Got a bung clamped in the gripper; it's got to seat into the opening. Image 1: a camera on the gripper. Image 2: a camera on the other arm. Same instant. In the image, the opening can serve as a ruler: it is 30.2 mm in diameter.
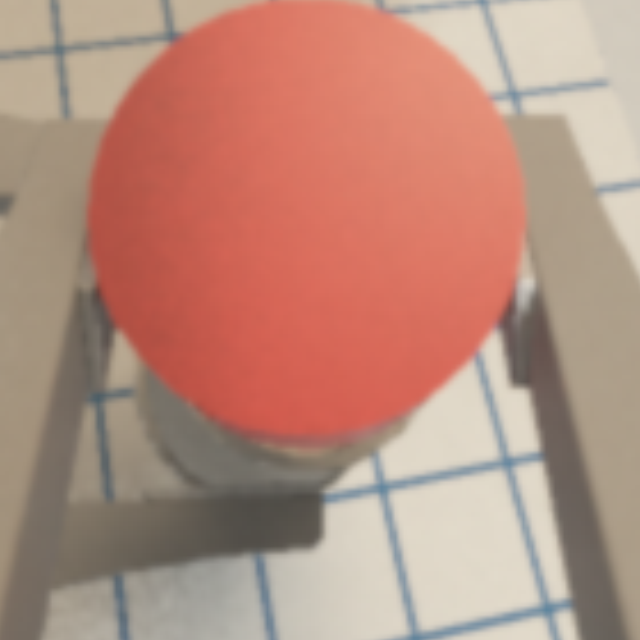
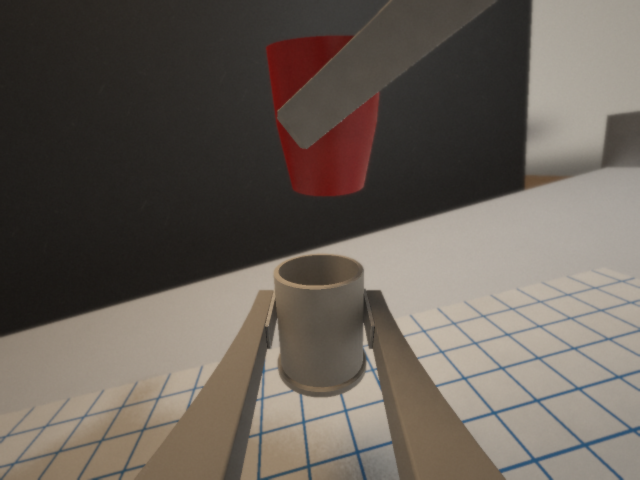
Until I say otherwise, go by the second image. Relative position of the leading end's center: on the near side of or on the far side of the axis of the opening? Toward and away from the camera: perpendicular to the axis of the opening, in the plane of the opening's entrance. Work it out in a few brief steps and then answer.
The second image: leading end at (327, 185), opening at (318, 268)
The first image: leading end at (307, 303), opening at (305, 317)
Let g be the gap along the axis, d the offset away from the second image's camera, and s the offset to the right in the second image
s ≈ 4.2 mm
In the second image it looks 27.0 mm out along the axis: 0.93 g + 0.38 d - 0.01 s = 27.0
In the first image it looks -0.8 mm across the axis (right is positive): 0.73 d + 0.68 s = -0.8
Solving: g = 31.1 mm, d = -5.0 mm
So: near side

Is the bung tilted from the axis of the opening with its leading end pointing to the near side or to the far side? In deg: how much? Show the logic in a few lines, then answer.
If it were straight, the bung would be seen about 84° from end-on
It's seen about 75° from end-on
Its back end leans 84 - 75 = 9° to the near side, so its leading end points to the far side
So: far side, 9°

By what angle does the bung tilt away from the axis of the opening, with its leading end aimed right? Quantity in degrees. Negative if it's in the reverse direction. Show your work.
Leading end at (327, 185)
30 mm back along its center line: (325, 81)
If it were straight, that would be at (325, 84)
The difference has a component of 0.2 px left
At about 3.42 px/mm, that's 0.2 / 3.42 = 0.1 mm
Its back end leans asin(0.1 / 30) = 0° that way
So: 0

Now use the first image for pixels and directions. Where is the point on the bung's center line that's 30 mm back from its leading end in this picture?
(306, 226)

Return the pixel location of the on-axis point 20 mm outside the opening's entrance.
(335, 282)

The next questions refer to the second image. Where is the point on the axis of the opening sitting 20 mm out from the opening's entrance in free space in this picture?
(316, 216)

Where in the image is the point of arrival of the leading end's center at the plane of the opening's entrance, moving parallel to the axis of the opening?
(330, 273)

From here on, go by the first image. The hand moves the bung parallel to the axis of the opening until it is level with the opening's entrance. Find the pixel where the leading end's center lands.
(264, 355)
